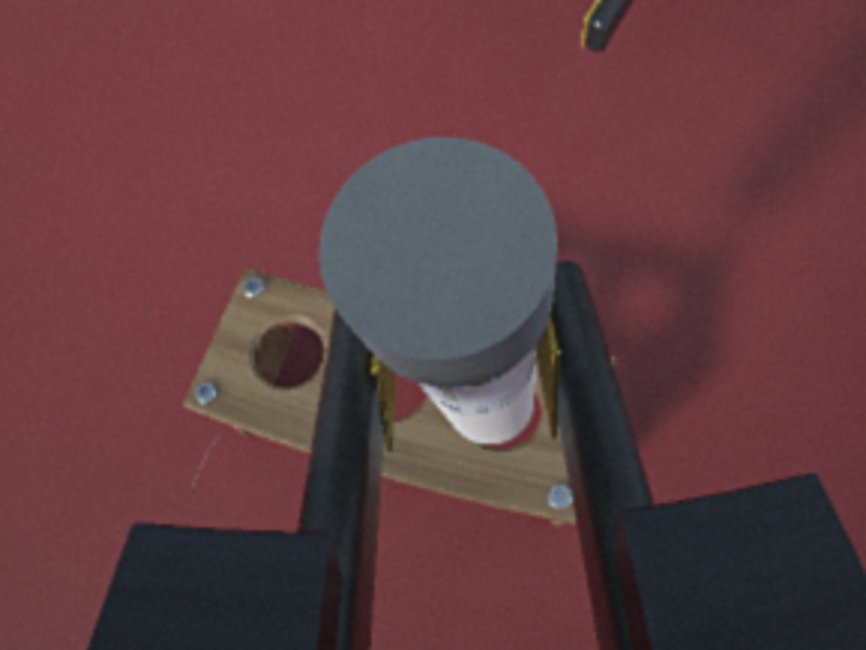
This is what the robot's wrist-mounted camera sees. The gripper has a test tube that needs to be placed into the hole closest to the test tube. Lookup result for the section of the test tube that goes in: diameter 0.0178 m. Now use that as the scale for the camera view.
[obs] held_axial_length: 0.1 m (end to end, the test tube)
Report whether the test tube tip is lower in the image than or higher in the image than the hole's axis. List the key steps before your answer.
Tip at [490, 403], hole at [503, 410]
Gap along the axis ≈ 34.2 mm
Pushed straight in, it lands at [494, 438]
Its miss has a component of 26.8 px toward the bottom of the picture
Scale that way ≈ 3.73 px/mm
Offset = 26.8 / 3.73 = 7.2 mm
So: Lower

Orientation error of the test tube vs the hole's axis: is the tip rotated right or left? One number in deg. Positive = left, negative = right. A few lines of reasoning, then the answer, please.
Tip at [490, 403]
50 mm back along its center line: [474, 356]
If it were straight, that would be at [482, 318]
The difference has a component of 9.5 px left
At about 6.69 px/mm, that's 9.5 / 6.69 = 1.4 mm
Its top leans asin(1.4 / 50) = 2° that way, so its tip points right
So: -2

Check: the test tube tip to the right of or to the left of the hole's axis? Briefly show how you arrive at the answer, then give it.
Tip at [490, 403], hole at [503, 410]
Gap along the axis ≈ 34.2 mm
Pushed straight in, it lands at [494, 438]
Its miss has a component of 10.3 px left
Scale that way ≈ 4.0 px/mm
Offset = 10.3 / 4.0 = 2.6 mm
So: Left

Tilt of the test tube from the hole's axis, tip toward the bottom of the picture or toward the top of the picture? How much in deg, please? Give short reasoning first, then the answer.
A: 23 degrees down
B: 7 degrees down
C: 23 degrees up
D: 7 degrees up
Tip at [490, 403]
50 mm back along its center line: [474, 356]
If it were straight, that would be at [482, 318]
The difference has a component of 37.1 px toward the bottom of the picture
At about 6.12 px/mm, that's 37.1 / 6.12 = 6.1 mm
Its top leans asin(6.1 / 50) = 7° that way, so its tip points toward the top of the picture
So: D
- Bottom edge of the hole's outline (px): [505, 447]
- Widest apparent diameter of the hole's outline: 79 px
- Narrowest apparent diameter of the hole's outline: 72 px
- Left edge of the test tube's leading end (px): [452, 405]
